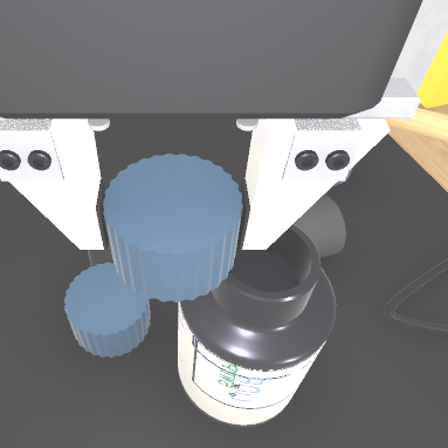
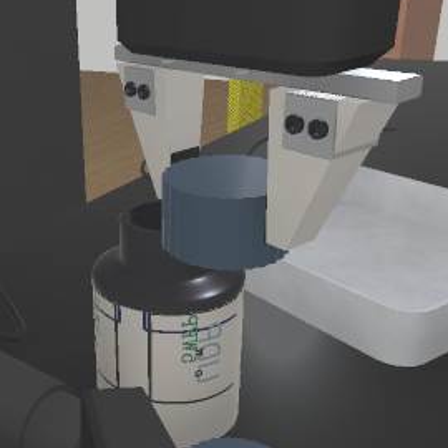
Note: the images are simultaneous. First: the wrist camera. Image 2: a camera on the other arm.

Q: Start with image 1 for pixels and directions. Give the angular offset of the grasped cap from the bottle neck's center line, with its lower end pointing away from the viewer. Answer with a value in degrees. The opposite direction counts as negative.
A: 0
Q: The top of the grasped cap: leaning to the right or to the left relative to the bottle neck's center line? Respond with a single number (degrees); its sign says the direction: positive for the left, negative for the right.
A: +1
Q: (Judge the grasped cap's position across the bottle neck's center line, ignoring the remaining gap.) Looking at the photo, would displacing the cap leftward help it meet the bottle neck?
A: No
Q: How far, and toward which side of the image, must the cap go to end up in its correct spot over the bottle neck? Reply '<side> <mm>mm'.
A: right 34.0mm
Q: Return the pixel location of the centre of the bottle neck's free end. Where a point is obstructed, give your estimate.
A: [266, 253]
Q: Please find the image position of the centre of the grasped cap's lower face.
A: [173, 248]
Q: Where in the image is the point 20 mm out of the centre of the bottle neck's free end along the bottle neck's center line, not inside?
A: [276, 217]
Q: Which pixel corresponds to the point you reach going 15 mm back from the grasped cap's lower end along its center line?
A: [173, 222]
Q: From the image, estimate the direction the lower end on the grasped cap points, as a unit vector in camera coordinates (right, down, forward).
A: [0.02, 0.67, 0.75]
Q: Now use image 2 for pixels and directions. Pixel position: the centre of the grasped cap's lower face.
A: [223, 242]
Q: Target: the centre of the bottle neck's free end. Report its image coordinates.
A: [166, 215]
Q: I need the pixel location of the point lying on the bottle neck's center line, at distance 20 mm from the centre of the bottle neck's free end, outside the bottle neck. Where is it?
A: [166, 169]
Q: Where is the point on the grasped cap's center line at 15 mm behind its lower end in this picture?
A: [225, 204]
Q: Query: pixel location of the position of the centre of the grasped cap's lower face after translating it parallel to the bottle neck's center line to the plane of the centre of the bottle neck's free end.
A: [223, 243]
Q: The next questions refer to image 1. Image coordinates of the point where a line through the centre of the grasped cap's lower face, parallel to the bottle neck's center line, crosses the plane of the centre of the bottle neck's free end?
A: [173, 249]
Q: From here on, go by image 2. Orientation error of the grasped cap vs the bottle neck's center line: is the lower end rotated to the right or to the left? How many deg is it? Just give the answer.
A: 0 deg
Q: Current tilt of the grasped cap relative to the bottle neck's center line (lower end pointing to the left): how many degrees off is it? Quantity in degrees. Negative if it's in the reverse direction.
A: 0
